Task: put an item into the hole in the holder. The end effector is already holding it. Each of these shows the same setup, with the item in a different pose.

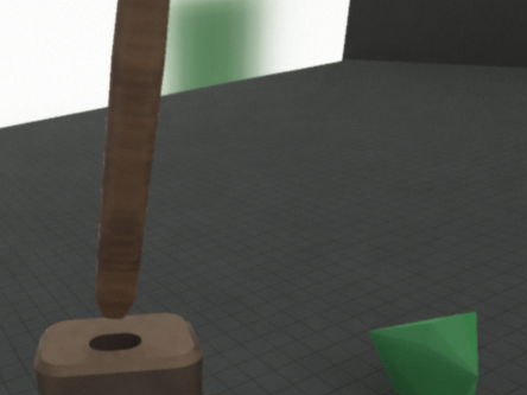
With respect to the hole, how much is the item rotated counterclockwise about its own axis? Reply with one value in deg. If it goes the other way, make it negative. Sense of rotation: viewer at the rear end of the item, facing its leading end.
1

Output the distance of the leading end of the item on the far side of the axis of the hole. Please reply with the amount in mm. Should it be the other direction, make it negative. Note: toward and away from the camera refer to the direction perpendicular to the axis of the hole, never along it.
7.6

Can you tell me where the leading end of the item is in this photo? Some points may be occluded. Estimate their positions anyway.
(113, 314)

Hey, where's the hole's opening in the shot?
(115, 341)

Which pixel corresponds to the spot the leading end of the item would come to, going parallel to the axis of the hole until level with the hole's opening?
(114, 326)

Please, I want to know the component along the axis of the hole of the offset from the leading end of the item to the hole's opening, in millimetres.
2.8 mm

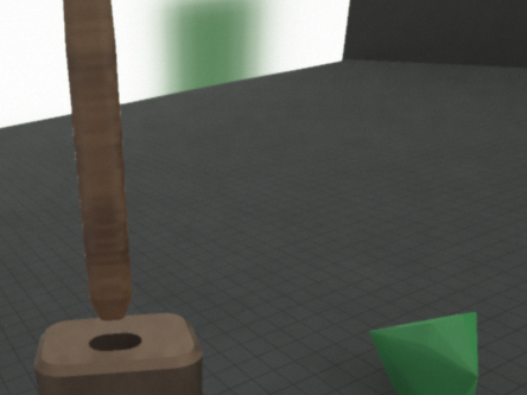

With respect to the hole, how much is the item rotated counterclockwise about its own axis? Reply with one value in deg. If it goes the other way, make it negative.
-2

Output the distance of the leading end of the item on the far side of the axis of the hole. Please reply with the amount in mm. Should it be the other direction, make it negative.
3.7

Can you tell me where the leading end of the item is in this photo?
(112, 317)

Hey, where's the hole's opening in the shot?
(115, 341)

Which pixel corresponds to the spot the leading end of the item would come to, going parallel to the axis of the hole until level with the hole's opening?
(113, 334)

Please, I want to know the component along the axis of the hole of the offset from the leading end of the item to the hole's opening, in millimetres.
3.8 mm

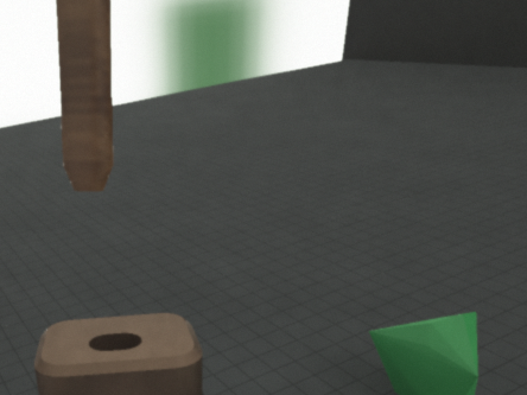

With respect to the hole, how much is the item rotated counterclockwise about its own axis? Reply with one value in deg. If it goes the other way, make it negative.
-21

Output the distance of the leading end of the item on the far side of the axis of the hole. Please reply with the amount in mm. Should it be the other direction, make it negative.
-2.7

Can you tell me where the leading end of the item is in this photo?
(88, 190)

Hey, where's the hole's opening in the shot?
(115, 341)

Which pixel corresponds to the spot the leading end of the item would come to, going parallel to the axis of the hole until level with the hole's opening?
(103, 348)

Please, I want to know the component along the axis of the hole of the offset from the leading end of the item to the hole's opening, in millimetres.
29.8 mm
